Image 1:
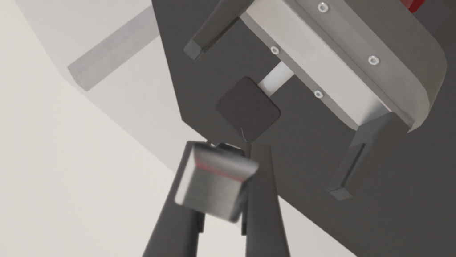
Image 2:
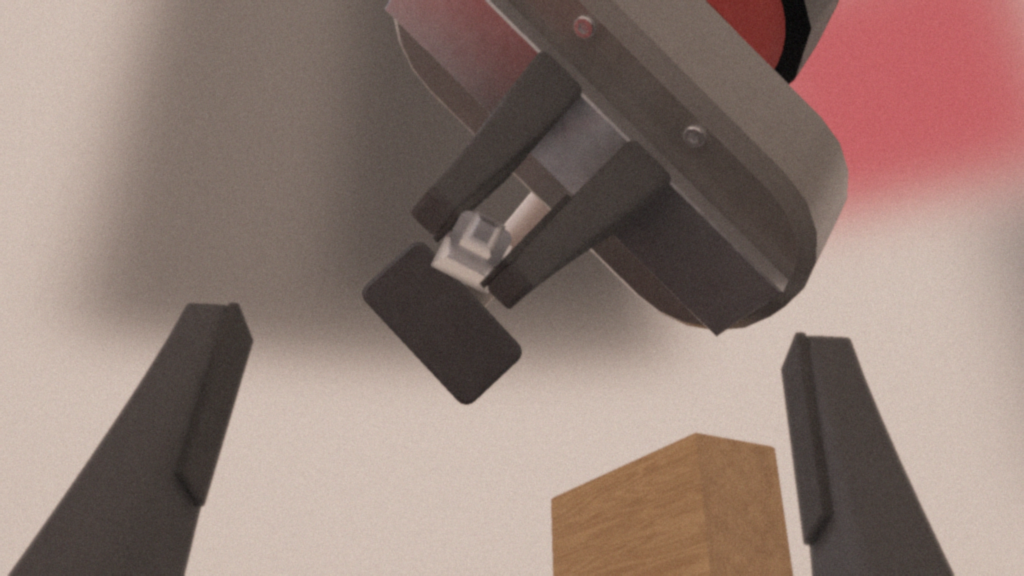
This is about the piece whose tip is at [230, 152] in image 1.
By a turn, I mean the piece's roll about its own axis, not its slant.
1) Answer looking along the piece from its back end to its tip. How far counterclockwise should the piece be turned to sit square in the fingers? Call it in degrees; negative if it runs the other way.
17
